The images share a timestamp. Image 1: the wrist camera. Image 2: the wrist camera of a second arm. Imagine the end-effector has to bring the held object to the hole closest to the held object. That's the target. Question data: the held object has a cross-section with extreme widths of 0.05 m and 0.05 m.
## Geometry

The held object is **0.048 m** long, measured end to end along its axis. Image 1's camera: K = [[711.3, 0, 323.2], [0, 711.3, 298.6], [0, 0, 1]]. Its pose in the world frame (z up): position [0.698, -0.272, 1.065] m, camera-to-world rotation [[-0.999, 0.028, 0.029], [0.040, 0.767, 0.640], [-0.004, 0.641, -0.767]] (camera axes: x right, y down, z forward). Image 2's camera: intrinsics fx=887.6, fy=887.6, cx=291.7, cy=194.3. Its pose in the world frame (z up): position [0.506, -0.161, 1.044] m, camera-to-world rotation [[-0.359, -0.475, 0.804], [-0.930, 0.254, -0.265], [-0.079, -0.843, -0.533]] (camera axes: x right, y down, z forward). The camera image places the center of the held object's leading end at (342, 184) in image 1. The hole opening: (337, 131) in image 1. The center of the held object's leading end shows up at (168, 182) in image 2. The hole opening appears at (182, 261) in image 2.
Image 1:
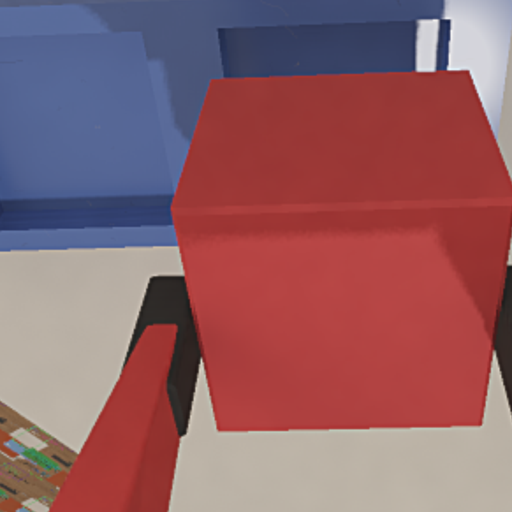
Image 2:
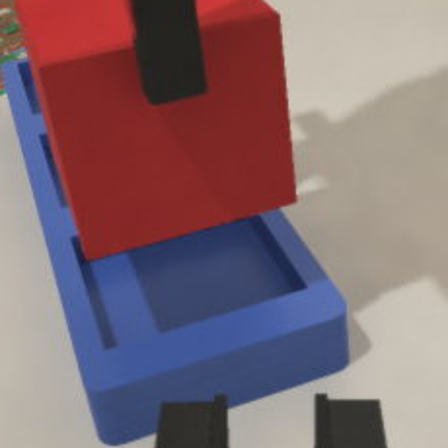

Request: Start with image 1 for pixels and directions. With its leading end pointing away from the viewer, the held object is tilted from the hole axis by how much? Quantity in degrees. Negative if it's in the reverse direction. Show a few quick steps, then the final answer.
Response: Leading end at (342, 184)
30 mm back along its center line: (344, 268)
If it were straight, that would be at (344, 268)
The difference has a component of 0.0 px toward the viewer
At about 4.3 px/mm, that's 0.0 / 4.3 = 0.0 mm
Its tail end leans asin(0.0 / 30) = 0° that way
So: 0
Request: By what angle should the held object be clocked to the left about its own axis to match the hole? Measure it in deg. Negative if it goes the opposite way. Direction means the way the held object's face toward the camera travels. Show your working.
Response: Across its leading end, its midline runs from (231, 187) to (454, 180)
Matched to the hole, that would run from (231, 187) to (454, 180)
So it's rolled about 0°
So: 0
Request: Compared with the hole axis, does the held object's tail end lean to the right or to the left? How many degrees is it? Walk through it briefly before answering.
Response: Leading end at (342, 184)
30 mm back along its center line: (344, 268)
If it were straight, that would be at (344, 268)
The difference has a component of 0.3 px to the left
At about 5.42 px/mm, that's 0.3 / 5.42 = 0.1 mm
Its tail end leans asin(0.1 / 30) = 0° that way
So: 0°
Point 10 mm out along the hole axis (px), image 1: (337, 151)
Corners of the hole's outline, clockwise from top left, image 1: (217, 28), (451, 19), (437, 217), (243, 223)
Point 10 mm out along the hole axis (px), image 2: (176, 230)
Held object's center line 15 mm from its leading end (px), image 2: (159, 129)
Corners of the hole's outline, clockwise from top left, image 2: (70, 237), (243, 190), (308, 288), (104, 350)
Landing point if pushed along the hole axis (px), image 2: (183, 263)
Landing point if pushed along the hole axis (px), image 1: (340, 131)
